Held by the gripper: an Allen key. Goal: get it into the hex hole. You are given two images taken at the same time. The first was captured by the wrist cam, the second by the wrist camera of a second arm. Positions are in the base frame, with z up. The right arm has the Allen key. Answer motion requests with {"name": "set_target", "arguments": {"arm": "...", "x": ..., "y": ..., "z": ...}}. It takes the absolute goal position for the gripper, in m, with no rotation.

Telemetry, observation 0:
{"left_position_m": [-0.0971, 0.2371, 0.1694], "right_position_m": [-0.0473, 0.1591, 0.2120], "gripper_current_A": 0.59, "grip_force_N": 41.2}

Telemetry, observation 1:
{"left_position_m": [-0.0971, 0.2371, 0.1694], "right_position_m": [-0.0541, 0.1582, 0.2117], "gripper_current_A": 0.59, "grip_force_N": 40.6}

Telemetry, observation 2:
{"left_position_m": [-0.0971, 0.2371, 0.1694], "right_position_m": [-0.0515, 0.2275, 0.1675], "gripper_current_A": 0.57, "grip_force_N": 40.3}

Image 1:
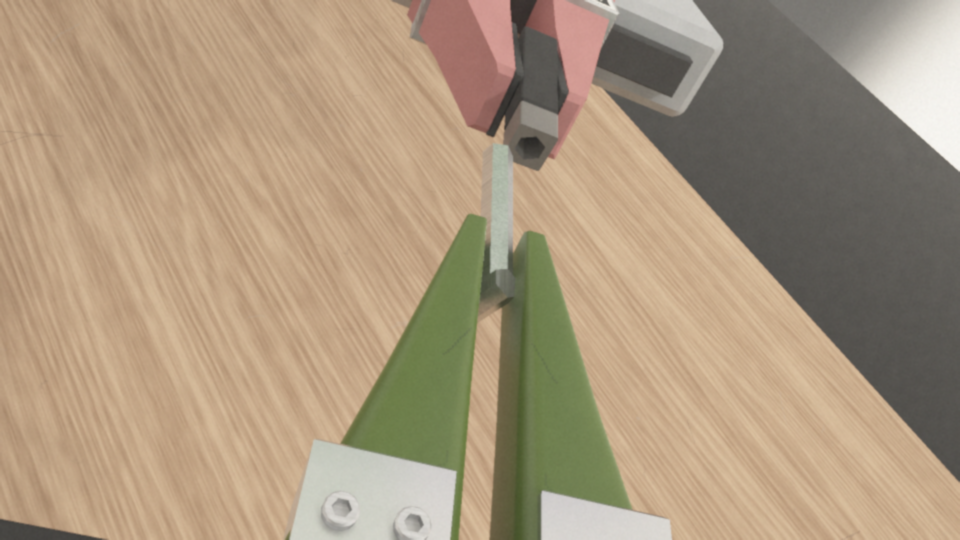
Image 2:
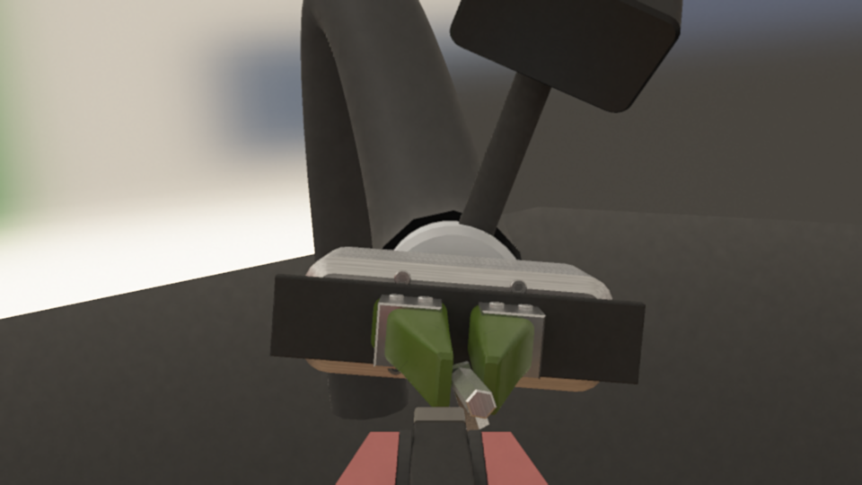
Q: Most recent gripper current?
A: 0.57 A
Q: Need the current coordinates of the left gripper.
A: [-0.0971, 0.2371, 0.1694]
